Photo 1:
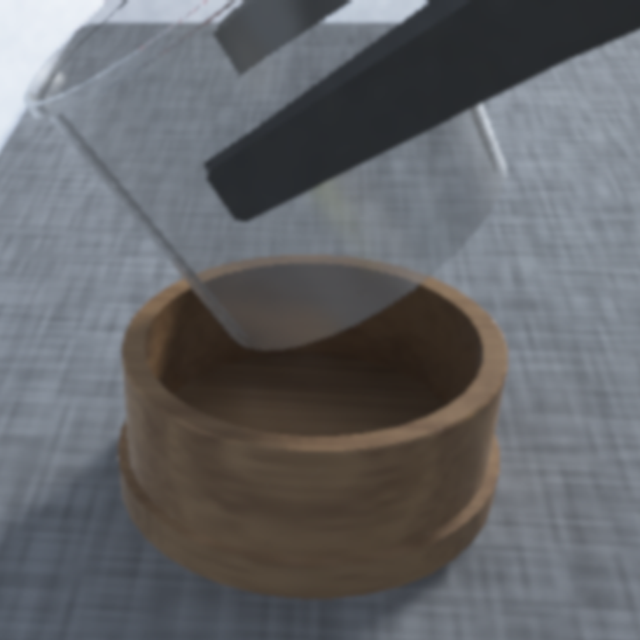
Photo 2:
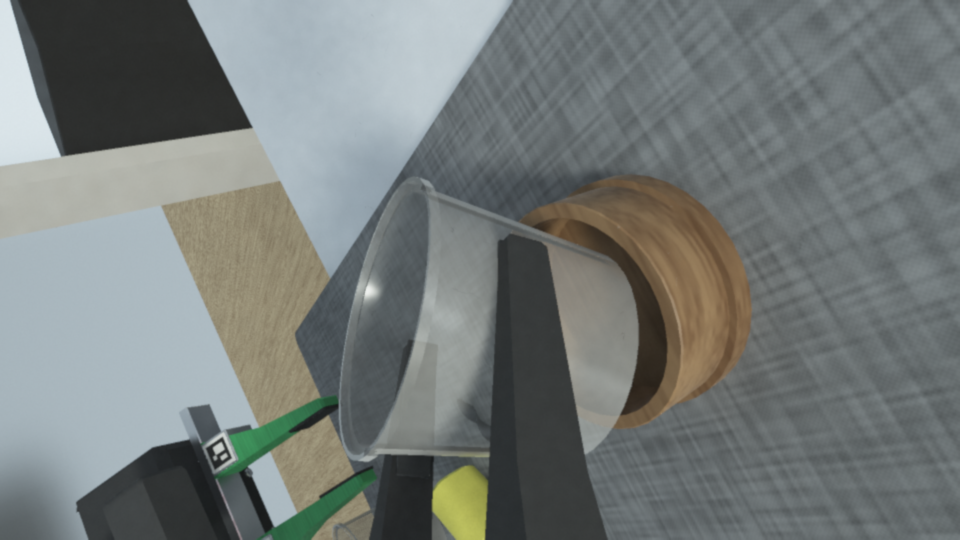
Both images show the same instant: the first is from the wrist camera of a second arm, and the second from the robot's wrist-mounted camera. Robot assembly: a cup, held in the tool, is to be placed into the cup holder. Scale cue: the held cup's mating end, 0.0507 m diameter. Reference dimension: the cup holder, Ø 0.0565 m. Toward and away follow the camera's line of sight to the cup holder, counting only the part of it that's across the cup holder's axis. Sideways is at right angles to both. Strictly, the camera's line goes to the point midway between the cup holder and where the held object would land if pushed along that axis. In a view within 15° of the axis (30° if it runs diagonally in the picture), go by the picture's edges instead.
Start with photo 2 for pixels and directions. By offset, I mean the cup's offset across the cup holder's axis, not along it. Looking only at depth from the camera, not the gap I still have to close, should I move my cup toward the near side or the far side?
Toward the far side.
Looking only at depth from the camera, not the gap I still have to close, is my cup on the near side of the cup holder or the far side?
It's on the near side.
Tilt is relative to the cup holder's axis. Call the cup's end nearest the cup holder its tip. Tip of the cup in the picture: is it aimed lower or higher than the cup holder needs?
lower
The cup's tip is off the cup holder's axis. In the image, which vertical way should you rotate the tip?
Up
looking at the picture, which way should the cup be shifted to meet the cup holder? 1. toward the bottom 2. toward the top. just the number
2
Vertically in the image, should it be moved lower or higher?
Higher
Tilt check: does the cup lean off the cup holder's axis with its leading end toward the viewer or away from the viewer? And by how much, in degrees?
1 degree toward
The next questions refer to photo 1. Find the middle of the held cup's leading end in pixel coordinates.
(356, 242)
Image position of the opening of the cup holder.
(311, 339)
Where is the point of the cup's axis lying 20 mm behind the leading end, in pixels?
(295, 139)
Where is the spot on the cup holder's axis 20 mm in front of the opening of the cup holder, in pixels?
(318, 226)
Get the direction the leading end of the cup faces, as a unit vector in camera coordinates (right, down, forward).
[0.56, 0.64, 0.52]
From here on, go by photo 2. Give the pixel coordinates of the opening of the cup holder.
(576, 319)
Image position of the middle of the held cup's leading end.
(570, 351)
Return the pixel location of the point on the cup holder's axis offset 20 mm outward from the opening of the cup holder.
(523, 345)
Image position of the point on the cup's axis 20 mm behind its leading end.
(497, 337)
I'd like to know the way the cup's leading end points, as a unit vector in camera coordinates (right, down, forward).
[0.90, 0.22, 0.38]
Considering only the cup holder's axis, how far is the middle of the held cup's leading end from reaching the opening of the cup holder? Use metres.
0.0138 m
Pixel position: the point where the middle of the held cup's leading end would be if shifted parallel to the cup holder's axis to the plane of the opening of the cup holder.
(606, 332)
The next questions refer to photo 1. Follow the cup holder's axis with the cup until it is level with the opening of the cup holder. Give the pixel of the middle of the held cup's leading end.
(350, 318)
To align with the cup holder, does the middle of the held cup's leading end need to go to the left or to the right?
Left
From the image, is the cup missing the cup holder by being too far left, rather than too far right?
No
